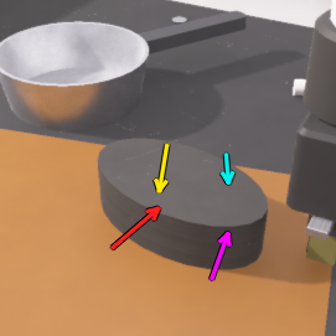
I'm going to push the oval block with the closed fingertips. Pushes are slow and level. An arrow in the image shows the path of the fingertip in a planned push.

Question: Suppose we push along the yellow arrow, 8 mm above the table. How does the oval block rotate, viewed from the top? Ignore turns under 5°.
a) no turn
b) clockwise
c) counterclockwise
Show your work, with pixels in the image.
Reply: The push goes from (166, 145) to (159, 190).
In the image, it goes mostly down.
The center of mass is at (178, 199). Projected to the push's height, it's at (178, 211).
The push's line passes left of the center of mass.
Pushing down, left of the center of mass, turns it counterclockwise.
Answer: c
